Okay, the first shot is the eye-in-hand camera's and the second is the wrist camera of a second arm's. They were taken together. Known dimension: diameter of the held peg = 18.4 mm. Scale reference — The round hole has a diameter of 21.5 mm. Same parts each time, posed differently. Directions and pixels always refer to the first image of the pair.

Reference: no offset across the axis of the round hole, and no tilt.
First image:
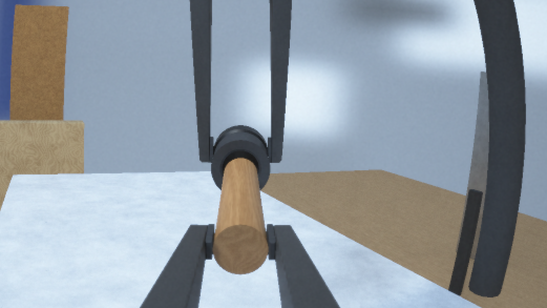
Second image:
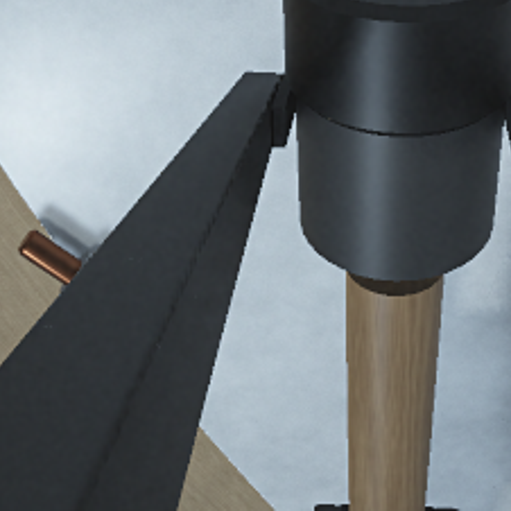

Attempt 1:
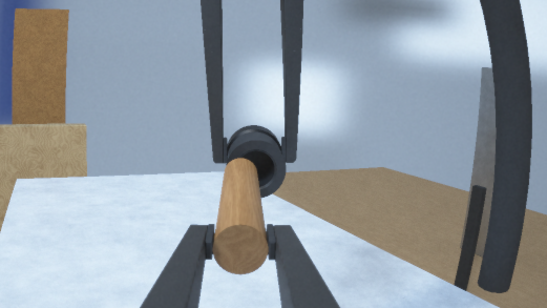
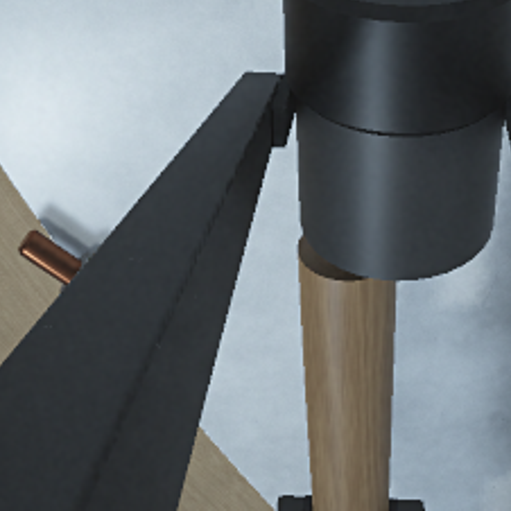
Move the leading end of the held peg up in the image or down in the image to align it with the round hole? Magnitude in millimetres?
Up, 0.5 mm

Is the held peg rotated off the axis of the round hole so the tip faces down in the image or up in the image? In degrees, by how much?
0°
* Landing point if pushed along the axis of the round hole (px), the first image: (240, 170)
